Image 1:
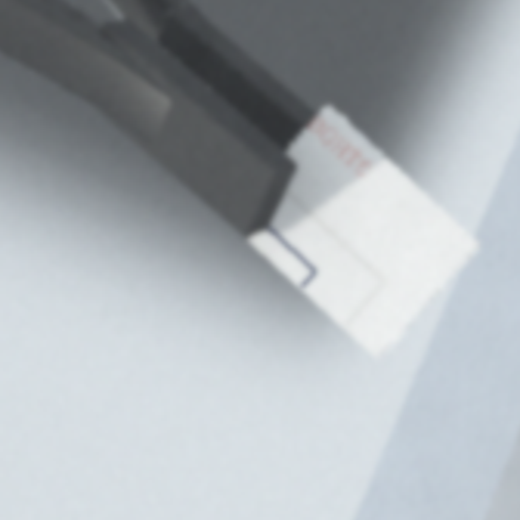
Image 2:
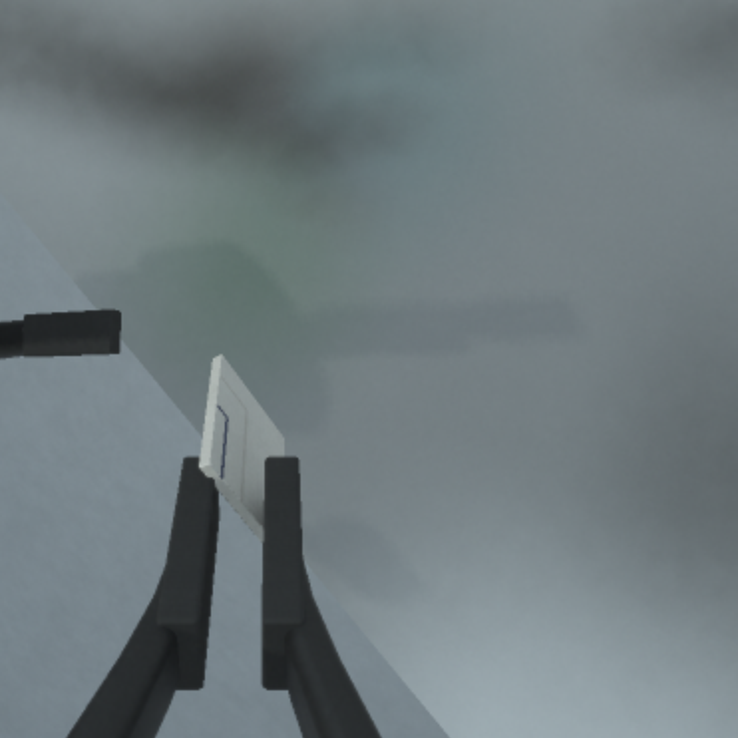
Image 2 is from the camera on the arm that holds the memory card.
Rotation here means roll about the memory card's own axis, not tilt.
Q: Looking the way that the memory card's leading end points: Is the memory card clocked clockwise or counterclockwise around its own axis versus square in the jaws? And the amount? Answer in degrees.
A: counterclockwise, 31°
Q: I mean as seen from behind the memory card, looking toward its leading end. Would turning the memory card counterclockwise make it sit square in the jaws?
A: no
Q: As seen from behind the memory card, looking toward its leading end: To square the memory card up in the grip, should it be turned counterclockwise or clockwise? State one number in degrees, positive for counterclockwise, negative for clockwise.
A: -31
